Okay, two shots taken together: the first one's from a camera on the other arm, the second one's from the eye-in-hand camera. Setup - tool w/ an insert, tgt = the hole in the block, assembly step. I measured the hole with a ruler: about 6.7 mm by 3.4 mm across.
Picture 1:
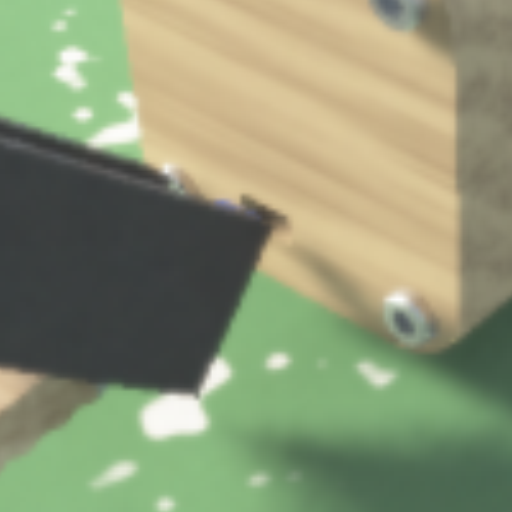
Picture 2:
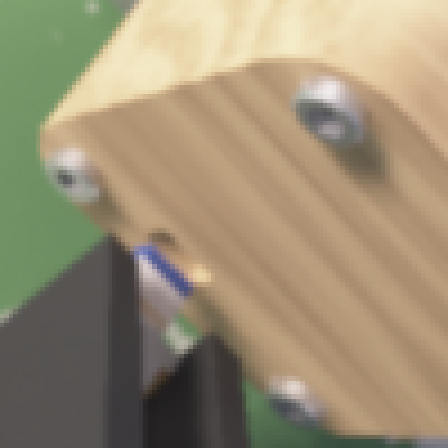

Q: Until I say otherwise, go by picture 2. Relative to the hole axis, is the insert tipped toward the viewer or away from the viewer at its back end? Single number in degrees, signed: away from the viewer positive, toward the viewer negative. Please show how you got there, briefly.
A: Tip at (165, 266)
10 mm back along its center line: (107, 357)
If it were straight, that would be at (106, 355)
The difference has a component of 1.6 px away from the viewer
At about 4.31 px/mm, that's 1.6 / 4.31 = 0.4 mm
Its back end leans asin(0.4 / 10) = 2° that way, so its tip points toward the viewer
=> 2
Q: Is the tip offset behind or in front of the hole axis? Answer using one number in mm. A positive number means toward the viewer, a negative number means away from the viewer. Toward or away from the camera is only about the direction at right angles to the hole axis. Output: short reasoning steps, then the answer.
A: Picture 2: tip at (165, 266), hole at (178, 256)
Picture 1: tip at (243, 217), hole at (266, 219)
Let g be the gap along the axis, d the offset away from picture 2's camera, and s the offset to the right in picture 2
s ≈ -0.5 mm
In picture 2 it looks 1.3 mm out along the axis: 0.9 g + 0.43 d = 1.3
In picture 1 it looks -1.4 mm across the axis (down is positive): 0.94 d + 0.35 s = -1.4
Solving: g = 2.1 mm, d = -1.3 mm
=> 1.3
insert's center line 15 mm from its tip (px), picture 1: (130, 299)
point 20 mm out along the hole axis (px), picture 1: (111, 322)
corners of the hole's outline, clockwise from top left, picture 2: (144, 233), (165, 229), (213, 280), (191, 283)
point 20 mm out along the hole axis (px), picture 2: (58, 440)
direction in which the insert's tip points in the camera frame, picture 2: [0.52, -0.66, 0.54]
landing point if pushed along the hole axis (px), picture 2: (177, 248)
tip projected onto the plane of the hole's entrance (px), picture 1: (258, 207)
